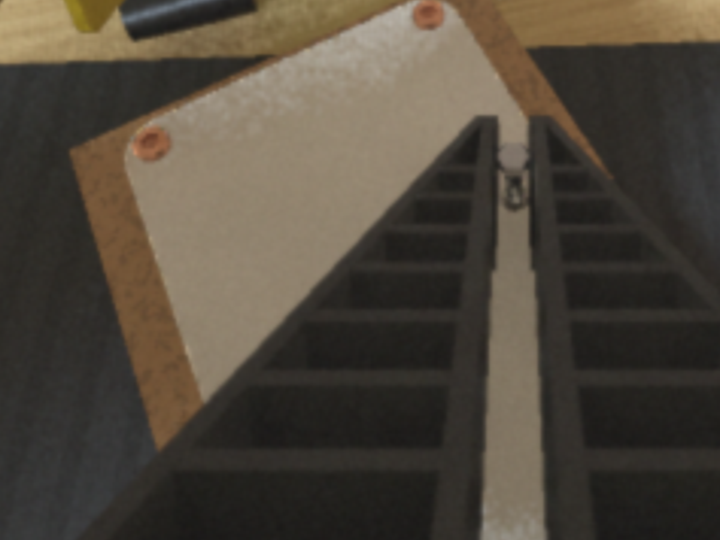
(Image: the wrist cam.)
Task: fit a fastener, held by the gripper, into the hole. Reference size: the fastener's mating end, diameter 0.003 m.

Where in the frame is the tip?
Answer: (514, 195)
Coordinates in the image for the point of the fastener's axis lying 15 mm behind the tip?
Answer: (513, 163)
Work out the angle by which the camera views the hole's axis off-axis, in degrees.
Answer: 21.1°
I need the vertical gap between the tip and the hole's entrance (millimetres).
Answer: 1.4 mm
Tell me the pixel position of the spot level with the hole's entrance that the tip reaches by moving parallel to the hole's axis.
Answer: (514, 198)
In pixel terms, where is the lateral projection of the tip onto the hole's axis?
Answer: (514, 194)
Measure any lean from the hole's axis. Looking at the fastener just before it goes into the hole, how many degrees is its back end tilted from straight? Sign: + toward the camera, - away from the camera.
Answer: +3.0°
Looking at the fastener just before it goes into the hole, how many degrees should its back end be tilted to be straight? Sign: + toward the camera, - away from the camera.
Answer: -3.0°
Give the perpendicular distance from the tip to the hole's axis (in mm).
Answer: 0.1 mm
